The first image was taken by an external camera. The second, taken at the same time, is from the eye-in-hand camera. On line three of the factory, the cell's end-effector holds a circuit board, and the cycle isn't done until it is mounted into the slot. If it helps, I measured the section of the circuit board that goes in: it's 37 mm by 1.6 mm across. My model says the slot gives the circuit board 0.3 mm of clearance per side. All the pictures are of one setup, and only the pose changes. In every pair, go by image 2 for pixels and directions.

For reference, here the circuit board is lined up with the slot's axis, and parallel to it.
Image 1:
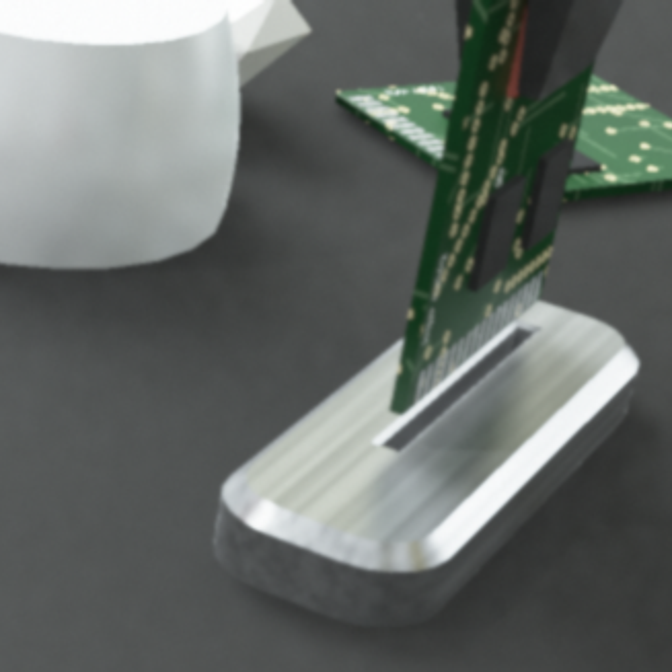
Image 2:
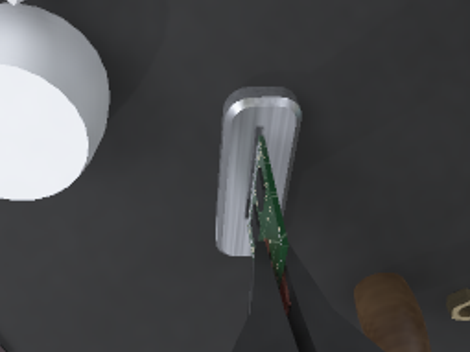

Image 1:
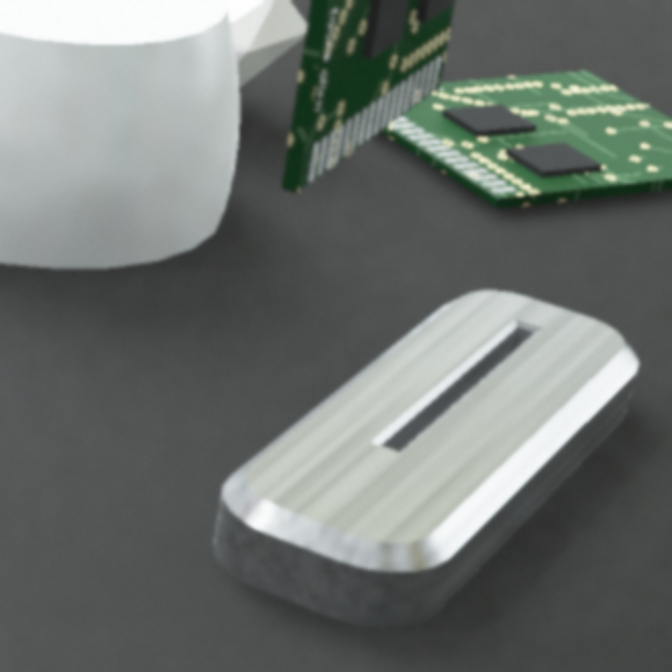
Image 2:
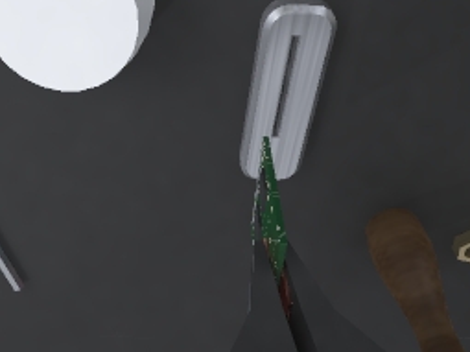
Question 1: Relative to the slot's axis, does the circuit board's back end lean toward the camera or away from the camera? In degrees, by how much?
1° toward
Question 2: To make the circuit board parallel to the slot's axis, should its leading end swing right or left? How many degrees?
1° left
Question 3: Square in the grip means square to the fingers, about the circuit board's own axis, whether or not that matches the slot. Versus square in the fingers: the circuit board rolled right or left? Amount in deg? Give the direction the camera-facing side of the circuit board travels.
0°
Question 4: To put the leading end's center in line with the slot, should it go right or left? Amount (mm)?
14 mm right
